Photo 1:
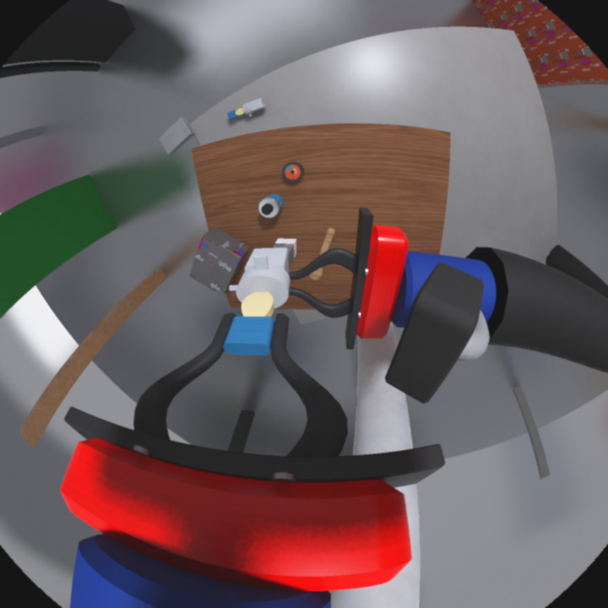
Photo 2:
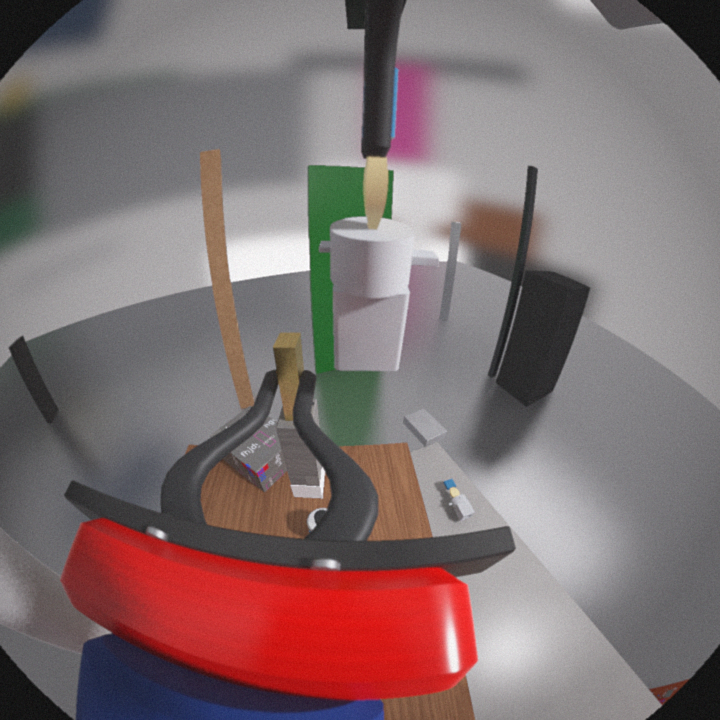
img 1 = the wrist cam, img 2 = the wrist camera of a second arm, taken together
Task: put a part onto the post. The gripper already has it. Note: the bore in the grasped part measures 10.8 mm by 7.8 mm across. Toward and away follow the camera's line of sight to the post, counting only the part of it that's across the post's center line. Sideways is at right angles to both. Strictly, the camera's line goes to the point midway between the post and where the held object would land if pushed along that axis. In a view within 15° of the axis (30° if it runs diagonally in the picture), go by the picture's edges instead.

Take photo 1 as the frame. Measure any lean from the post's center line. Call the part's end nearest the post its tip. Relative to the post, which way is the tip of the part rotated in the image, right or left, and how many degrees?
Left, 6 degrees
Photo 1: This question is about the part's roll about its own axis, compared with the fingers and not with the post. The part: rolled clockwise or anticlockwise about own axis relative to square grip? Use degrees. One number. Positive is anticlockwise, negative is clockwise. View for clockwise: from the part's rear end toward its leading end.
1
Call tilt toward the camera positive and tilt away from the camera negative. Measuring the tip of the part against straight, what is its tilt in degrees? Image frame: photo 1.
-4°
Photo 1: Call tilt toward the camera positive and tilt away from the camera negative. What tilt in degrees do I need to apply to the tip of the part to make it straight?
+4°
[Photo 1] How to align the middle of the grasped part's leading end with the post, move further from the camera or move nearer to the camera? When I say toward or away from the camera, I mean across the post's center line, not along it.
Further
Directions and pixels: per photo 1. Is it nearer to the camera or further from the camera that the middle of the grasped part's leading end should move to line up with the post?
Further
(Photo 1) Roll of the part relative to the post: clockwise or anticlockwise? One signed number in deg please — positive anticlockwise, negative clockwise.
1
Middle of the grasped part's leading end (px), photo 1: (271,261)
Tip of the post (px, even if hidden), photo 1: (262,293)
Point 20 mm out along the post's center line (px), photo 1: (253,312)
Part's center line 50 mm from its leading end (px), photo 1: (255,314)
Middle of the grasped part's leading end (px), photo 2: (365,348)
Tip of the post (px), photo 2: (287,339)
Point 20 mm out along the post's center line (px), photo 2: (281,279)
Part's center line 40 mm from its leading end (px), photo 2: (373,204)
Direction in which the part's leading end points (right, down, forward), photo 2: [-0.03, 0.77, 0.64]
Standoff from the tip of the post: 1.9 mm
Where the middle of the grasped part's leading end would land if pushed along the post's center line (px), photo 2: (365,354)
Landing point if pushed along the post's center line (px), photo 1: (272,259)
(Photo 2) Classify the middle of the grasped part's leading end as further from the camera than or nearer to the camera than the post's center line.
Nearer
